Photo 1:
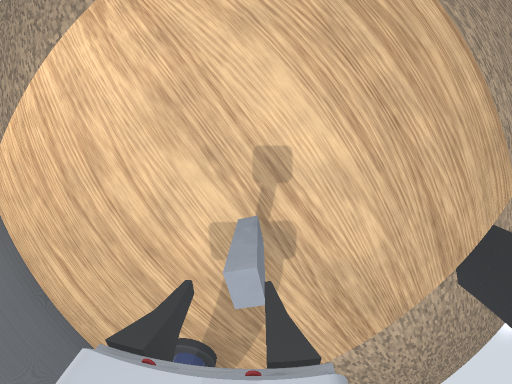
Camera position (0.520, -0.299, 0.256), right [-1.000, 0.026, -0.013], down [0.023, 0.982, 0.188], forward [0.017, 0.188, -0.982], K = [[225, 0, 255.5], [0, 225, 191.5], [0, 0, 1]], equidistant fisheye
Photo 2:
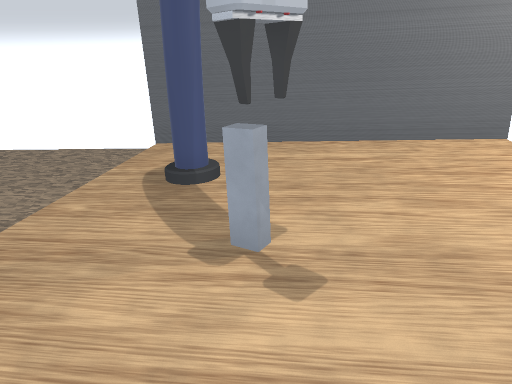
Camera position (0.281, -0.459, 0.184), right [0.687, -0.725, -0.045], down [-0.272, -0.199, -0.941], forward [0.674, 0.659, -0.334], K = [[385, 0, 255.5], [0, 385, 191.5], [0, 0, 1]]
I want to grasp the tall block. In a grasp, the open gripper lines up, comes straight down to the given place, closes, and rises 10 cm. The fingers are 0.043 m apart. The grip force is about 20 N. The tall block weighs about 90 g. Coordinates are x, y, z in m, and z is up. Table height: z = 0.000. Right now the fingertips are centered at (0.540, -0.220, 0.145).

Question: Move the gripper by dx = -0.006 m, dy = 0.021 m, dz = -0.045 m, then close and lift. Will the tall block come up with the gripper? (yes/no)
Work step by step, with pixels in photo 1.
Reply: Open fingertips: (217, 276) and (270, 276)
Their height above the table: 0.100 m
Way in: clear.
The fingers overlap it by 0.022 m from their tips.
Width at the pads: 0.026 m
Once gripped, the pads press on it head-on.
Weight: about 90 g
Center of mass: (248, 252), 0.003 m horizontally from the middle of where it's gripped
The pads can hold that.
Answer: yes

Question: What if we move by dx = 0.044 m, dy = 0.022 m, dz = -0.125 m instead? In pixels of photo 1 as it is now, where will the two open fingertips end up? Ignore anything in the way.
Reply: (187, 240) and (223, 240)

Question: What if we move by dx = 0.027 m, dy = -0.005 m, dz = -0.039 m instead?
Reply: (172, 250) and (226, 251)

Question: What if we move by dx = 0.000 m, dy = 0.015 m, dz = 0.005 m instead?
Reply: (194, 310) and (264, 312)

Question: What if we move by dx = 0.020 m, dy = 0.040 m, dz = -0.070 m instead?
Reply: (198, 278) and (242, 279)
